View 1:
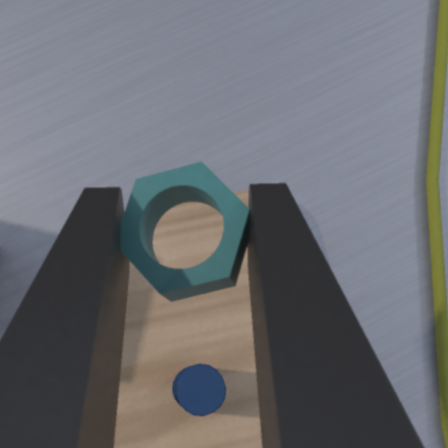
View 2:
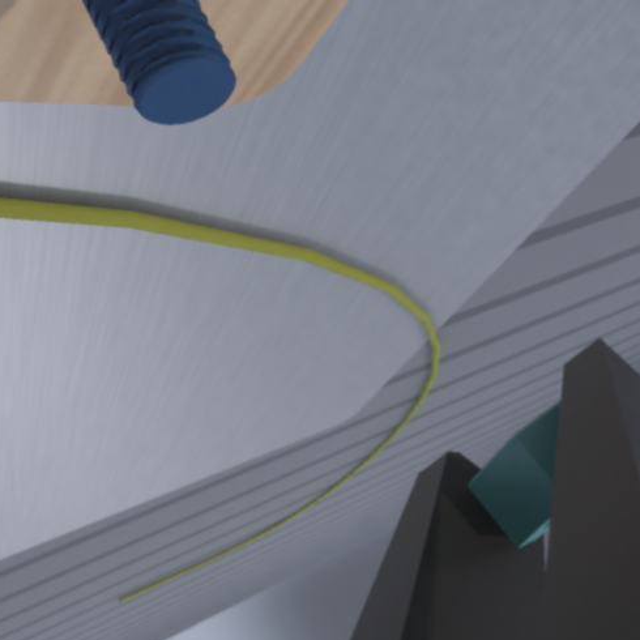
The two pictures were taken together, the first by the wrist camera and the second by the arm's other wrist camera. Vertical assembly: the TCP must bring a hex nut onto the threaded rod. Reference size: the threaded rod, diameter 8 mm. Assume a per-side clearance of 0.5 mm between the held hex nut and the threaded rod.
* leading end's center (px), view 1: x=191, y=239
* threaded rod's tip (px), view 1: x=201, y=389
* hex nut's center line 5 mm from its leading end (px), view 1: x=183, y=230
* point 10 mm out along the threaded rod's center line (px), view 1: x=206, y=390
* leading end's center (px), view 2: x=532, y=435
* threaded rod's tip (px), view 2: x=188, y=95
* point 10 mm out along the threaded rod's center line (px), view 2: x=246, y=208
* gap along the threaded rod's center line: 34.1 mm
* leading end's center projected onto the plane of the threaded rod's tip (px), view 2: x=355, y=105
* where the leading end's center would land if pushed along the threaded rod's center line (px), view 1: x=179, y=281

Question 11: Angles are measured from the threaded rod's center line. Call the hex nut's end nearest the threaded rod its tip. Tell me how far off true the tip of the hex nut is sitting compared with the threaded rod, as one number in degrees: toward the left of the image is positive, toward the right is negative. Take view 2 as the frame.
11.2°

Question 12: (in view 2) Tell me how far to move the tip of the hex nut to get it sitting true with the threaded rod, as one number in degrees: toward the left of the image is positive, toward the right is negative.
-11.2°

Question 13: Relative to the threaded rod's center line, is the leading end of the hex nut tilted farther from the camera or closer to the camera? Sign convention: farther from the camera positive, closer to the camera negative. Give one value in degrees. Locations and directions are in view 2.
5.6

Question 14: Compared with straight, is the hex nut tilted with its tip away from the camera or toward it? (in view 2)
It's tilted with its tip away from the camera.

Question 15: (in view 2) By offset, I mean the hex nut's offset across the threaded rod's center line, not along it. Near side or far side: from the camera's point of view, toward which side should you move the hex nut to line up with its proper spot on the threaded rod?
Near side

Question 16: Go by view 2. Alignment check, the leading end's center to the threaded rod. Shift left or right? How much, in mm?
11.7 mm left

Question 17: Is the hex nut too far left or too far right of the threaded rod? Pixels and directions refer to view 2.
right

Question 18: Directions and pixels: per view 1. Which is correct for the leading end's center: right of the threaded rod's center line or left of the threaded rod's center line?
left

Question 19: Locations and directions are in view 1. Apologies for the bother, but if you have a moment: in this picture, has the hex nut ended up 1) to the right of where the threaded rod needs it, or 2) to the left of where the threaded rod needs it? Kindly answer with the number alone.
2
